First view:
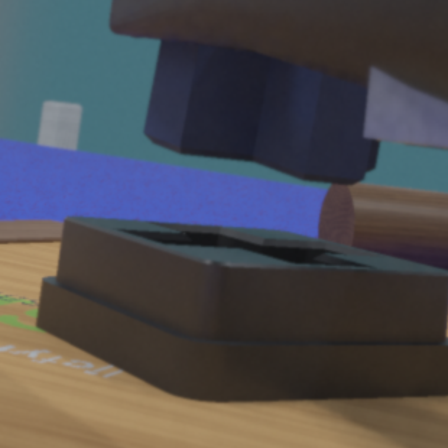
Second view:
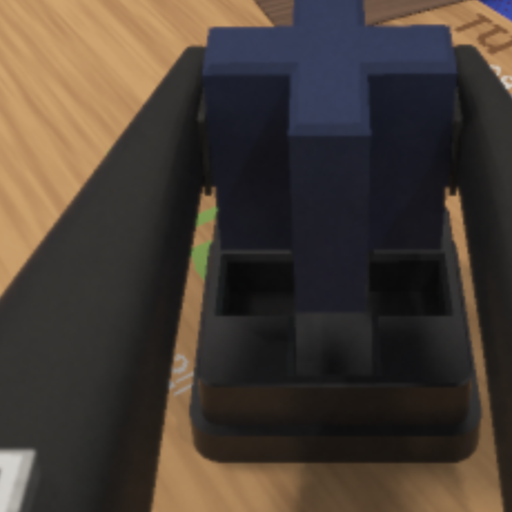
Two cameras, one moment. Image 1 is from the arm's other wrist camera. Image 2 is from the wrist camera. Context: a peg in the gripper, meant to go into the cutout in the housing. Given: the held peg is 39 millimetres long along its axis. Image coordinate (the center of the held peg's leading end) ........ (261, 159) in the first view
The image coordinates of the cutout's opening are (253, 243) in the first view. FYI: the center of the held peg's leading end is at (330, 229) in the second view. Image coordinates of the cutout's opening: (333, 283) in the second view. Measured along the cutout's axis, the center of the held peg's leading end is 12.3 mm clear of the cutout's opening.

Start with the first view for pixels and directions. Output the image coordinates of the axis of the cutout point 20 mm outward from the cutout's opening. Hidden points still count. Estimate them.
(269, 107)
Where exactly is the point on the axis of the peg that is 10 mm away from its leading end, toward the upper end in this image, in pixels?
(273, 92)
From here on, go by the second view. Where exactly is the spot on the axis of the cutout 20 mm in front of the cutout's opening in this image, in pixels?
(332, 194)
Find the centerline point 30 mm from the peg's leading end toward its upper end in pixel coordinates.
(329, 93)
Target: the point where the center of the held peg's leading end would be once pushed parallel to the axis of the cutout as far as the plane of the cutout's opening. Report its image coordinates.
(331, 283)
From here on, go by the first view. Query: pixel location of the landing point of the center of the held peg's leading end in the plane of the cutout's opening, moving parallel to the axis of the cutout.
(251, 243)
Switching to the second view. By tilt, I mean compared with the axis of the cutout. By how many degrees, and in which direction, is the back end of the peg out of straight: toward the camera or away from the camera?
6.0°, toward the camera
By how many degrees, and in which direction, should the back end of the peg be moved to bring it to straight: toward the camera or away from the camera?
6.0°, away from the camera
